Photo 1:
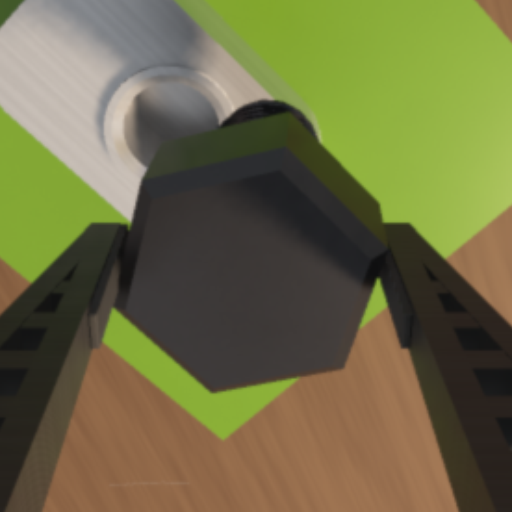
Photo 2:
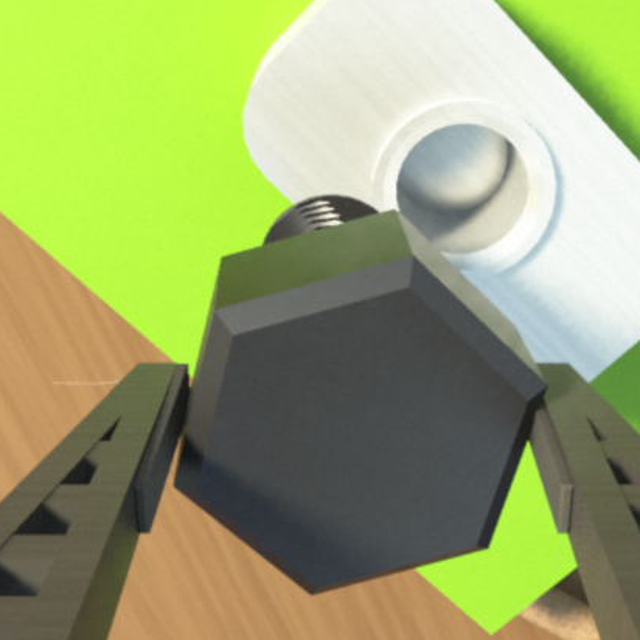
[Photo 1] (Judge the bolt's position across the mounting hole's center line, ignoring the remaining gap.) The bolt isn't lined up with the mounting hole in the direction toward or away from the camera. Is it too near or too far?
Too near
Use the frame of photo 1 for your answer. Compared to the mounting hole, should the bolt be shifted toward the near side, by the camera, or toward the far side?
Toward the far side, 7.2 mm.
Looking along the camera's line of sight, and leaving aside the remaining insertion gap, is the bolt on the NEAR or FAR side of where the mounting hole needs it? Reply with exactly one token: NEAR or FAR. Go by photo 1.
NEAR
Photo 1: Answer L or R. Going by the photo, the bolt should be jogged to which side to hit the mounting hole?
L
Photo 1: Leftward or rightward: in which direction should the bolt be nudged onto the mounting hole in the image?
Leftward
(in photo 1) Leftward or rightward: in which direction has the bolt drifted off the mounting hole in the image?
Rightward
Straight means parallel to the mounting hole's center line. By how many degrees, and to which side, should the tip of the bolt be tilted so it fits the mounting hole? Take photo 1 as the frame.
3° to the left
